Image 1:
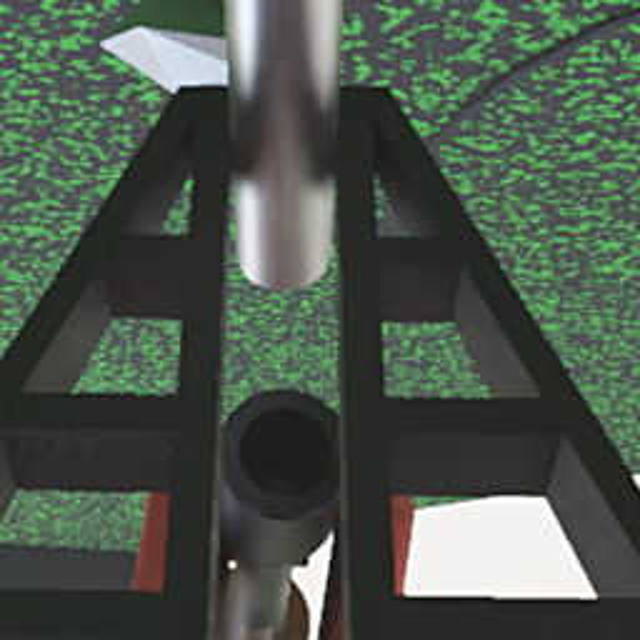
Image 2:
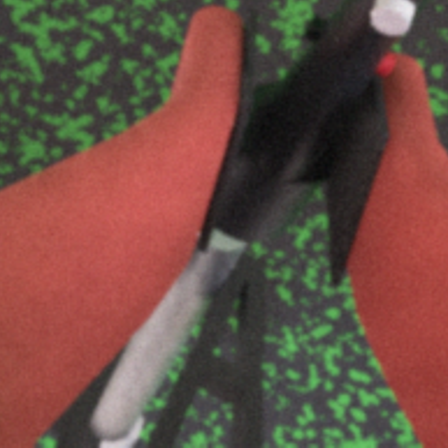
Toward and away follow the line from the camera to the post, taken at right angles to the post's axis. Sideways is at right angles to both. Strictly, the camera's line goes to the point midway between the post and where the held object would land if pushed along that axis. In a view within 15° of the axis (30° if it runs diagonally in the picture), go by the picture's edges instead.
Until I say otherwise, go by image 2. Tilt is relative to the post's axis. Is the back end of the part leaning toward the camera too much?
No
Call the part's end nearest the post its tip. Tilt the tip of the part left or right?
Right
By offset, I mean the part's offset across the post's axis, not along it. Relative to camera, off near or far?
Near
